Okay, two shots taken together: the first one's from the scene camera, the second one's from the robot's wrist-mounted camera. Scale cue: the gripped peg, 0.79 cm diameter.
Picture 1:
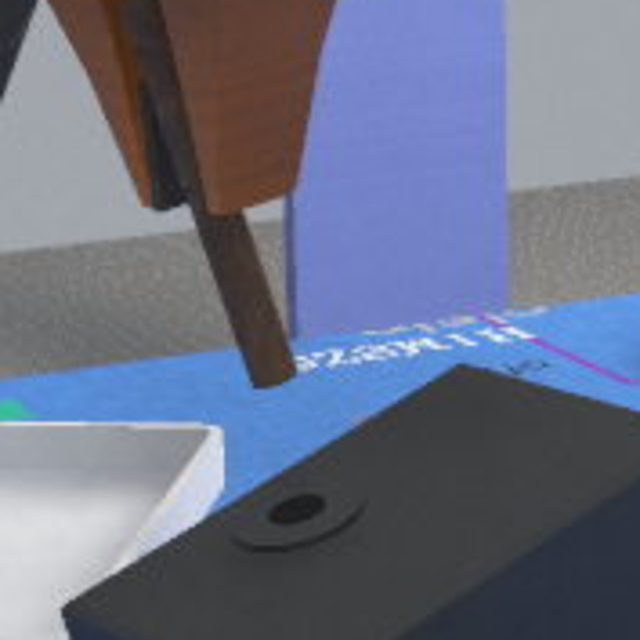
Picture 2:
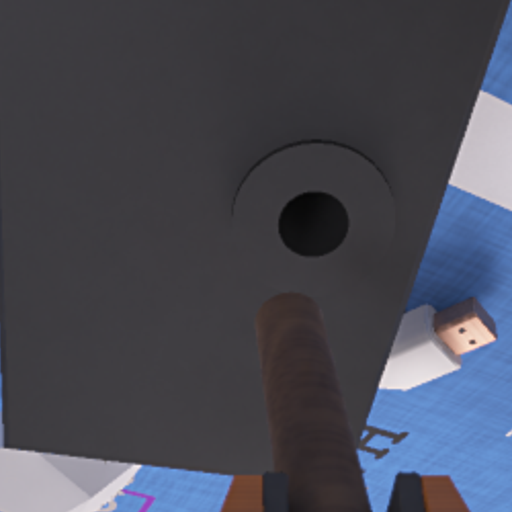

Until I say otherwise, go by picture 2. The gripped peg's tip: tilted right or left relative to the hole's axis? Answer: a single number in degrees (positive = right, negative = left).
-4
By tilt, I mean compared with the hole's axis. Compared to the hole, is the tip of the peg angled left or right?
Left.
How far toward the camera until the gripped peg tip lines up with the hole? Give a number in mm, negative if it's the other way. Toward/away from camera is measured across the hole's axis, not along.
-1
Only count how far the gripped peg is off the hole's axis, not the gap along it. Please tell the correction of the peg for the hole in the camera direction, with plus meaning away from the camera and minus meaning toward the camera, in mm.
+1 mm
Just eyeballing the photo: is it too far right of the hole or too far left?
It's too far left.
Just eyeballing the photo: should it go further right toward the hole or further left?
It should go further right.
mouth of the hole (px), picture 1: [296, 509]
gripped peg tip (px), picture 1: [274, 377]
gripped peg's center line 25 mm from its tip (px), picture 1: [225, 235]
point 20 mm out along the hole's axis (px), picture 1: [264, 402]
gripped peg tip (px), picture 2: [289, 322]
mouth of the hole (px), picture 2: [313, 225]
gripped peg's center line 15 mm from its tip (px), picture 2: [304, 403]
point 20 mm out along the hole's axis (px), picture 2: [323, 300]
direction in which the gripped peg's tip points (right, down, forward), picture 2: [-0.09, -0.65, 0.76]
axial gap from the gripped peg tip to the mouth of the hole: 25 mm
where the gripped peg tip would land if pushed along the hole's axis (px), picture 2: [282, 223]
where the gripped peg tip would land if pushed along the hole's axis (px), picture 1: [315, 513]
